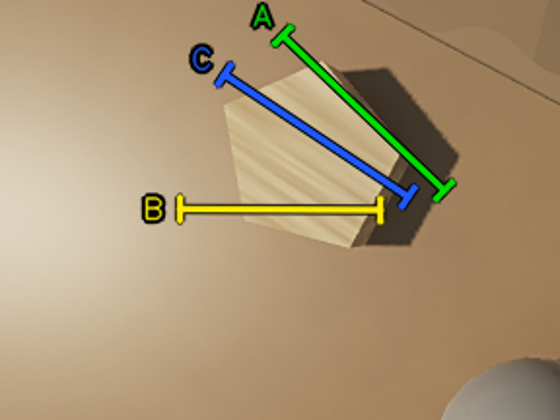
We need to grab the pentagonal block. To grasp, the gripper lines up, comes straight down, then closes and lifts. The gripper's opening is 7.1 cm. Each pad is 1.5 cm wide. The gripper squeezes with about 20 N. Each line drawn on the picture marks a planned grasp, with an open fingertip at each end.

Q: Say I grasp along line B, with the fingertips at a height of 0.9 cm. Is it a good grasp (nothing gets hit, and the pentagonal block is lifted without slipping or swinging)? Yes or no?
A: No
